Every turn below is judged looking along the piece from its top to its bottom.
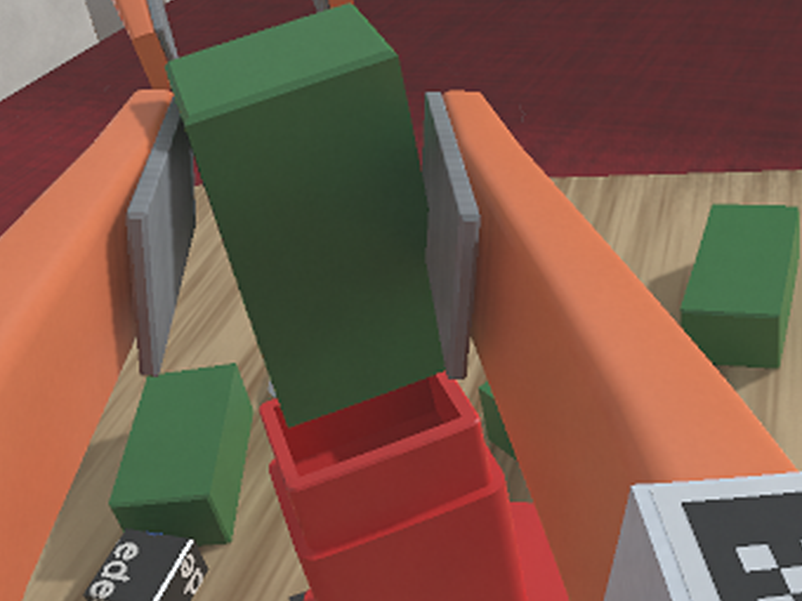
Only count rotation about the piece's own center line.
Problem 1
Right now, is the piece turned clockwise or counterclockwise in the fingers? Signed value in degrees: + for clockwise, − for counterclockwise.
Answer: -16
